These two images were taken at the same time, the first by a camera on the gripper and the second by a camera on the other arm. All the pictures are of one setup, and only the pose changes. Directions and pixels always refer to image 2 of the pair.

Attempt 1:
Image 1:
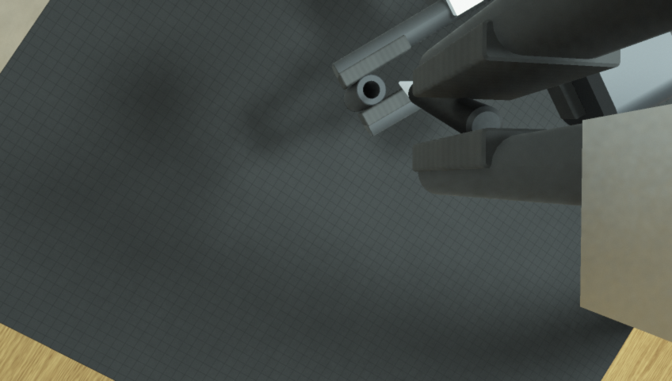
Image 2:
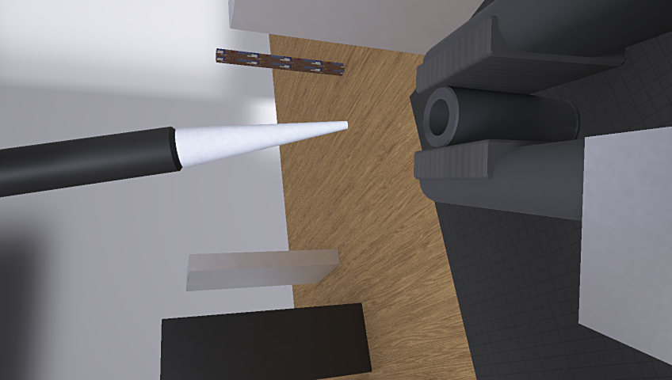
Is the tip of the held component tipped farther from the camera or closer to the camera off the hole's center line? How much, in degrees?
Closer, 10°

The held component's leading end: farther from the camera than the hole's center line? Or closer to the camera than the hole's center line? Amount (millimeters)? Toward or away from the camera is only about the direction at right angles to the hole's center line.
Closer, 5.8 mm
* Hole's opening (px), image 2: [438, 117]
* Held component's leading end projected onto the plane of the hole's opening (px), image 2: [451, 131]
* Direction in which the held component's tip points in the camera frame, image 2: [0.98, -0.16, 0.12]

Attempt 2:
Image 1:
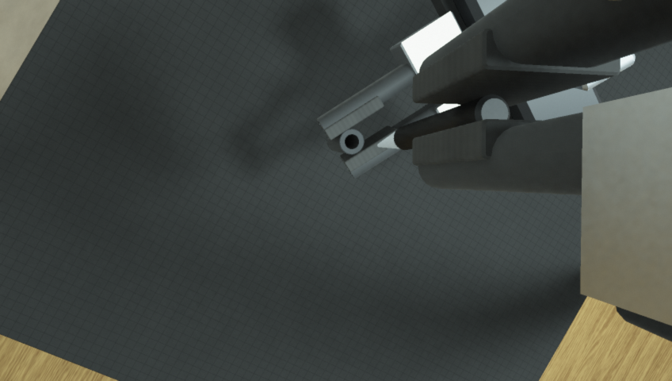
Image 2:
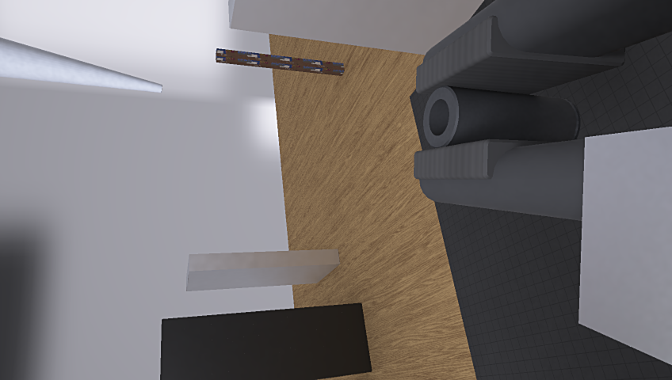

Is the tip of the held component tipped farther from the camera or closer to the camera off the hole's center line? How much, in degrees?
0°

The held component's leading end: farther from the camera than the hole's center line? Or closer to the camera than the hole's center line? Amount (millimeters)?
Farther, 3.5 mm
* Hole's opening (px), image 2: [438, 117]
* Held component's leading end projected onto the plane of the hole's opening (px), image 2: [431, 111]
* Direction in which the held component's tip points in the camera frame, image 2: [0.93, 0.13, 0.35]

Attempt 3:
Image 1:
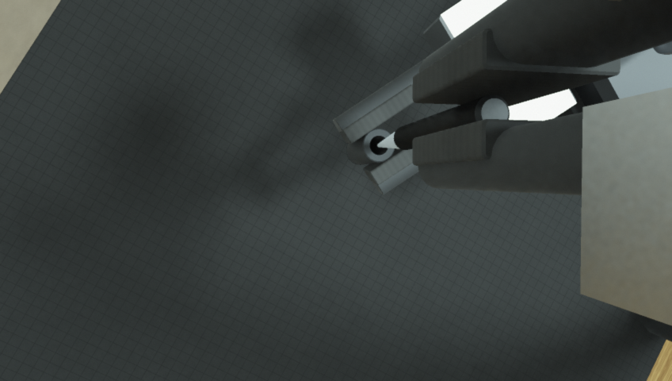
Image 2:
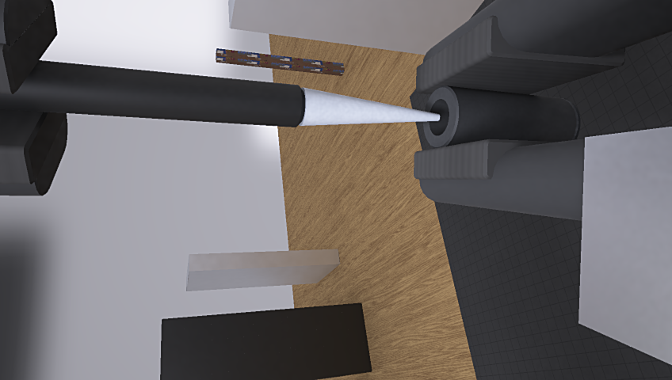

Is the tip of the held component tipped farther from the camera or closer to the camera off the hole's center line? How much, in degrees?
0°

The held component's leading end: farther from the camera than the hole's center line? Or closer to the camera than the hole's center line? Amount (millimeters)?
0.0 mm
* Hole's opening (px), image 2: [438, 117]
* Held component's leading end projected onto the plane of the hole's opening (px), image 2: [438, 117]
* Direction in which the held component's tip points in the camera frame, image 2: [0.94, 0.01, 0.33]
